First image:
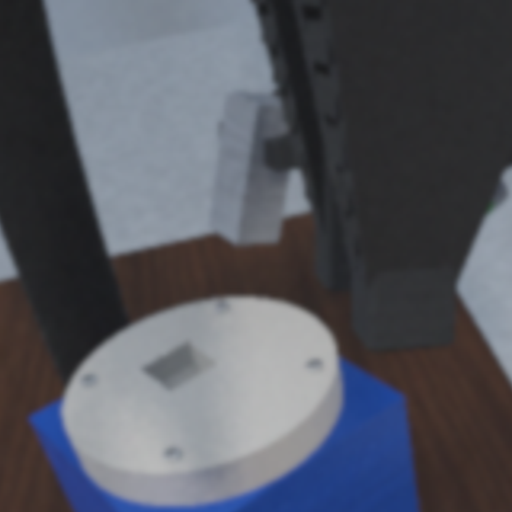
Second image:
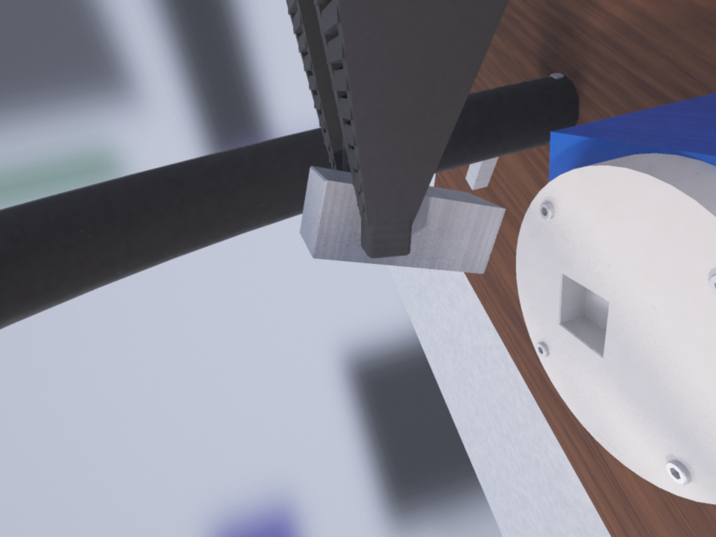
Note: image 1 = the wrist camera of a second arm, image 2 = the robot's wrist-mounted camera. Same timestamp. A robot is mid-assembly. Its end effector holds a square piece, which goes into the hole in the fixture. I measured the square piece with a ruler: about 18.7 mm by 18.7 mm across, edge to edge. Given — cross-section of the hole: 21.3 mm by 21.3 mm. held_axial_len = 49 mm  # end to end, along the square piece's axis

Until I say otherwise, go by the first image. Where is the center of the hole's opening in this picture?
(179, 365)

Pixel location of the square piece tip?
(243, 234)

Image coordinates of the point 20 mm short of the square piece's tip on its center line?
(251, 181)

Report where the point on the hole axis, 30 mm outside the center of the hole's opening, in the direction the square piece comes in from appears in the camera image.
(157, 297)

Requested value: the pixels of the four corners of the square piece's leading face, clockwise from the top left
(209, 227), (249, 225), (276, 242), (236, 244)

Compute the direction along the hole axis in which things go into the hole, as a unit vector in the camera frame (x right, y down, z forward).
[0.13, 0.77, 0.62]

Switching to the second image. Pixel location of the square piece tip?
(476, 231)

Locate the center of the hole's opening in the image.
(581, 313)

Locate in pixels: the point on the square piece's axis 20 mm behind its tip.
(415, 223)

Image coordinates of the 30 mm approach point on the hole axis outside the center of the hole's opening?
(501, 338)

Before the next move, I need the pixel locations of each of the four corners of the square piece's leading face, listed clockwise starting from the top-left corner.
(469, 194), (505, 210), (484, 272), (452, 249)

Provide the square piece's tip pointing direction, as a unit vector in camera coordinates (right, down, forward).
[0.94, 0.08, 0.34]

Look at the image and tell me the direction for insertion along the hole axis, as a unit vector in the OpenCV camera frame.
[0.96, -0.26, 0.13]

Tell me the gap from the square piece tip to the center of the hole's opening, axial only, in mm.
36.3 mm

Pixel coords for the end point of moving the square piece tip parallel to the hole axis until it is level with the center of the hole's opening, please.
(587, 202)

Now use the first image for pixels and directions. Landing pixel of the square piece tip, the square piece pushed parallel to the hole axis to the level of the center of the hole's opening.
(262, 315)

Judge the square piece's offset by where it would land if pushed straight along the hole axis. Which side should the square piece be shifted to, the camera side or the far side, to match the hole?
The camera side, 17.8 mm.

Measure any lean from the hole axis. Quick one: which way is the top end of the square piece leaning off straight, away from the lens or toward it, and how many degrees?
Away from the lens, 7°

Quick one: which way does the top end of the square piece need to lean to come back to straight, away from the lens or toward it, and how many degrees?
Toward the lens, 7°

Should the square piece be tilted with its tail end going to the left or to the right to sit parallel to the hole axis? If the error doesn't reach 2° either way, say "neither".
left

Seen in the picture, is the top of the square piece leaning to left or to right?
right

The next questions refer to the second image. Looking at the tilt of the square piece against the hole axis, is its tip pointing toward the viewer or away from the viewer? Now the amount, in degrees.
away, 16°
